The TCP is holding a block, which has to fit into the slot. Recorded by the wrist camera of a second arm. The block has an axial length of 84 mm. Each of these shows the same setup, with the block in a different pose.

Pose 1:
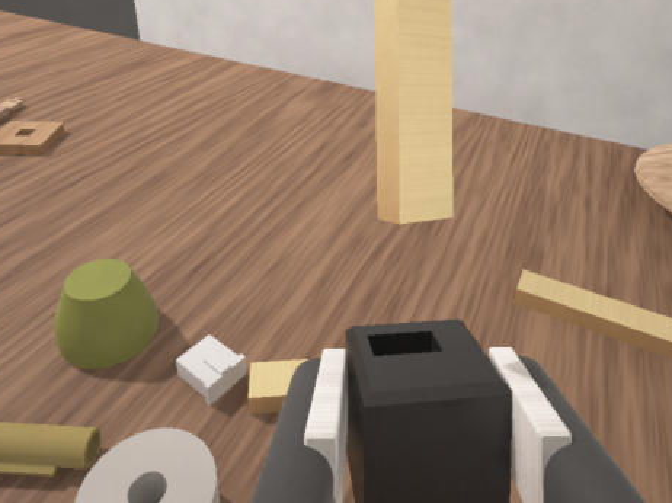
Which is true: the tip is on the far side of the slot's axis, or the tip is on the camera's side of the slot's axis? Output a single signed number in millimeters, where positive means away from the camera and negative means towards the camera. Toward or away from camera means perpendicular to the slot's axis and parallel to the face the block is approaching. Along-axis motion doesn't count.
-1.2

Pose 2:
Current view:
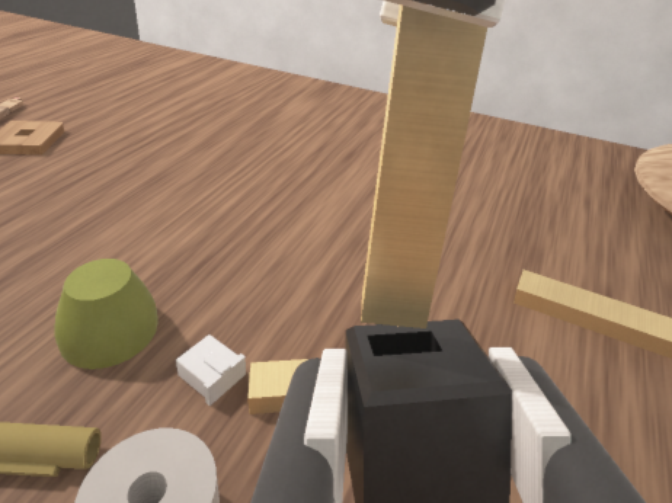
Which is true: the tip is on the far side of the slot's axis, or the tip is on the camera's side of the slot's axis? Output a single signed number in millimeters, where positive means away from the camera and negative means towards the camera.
-0.7

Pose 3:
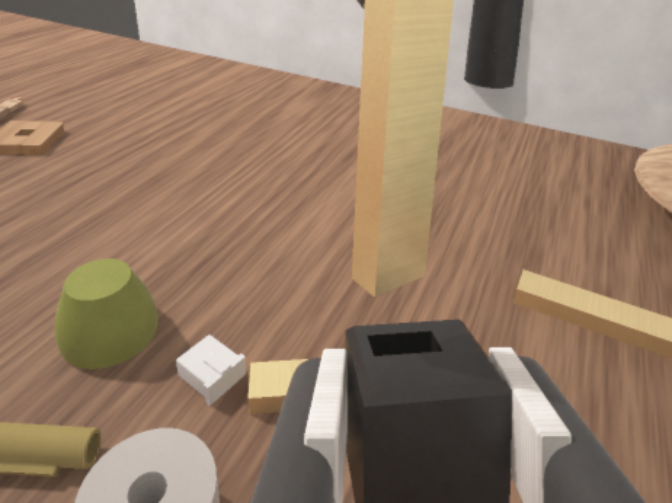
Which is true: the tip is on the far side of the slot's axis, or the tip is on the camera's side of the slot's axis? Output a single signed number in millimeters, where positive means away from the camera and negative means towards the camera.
-0.9

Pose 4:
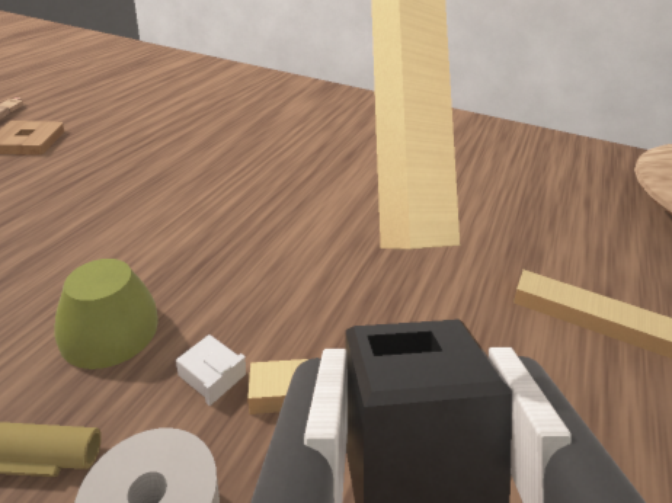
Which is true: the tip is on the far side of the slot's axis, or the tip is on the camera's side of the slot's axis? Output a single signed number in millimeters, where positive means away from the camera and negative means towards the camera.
-10.7
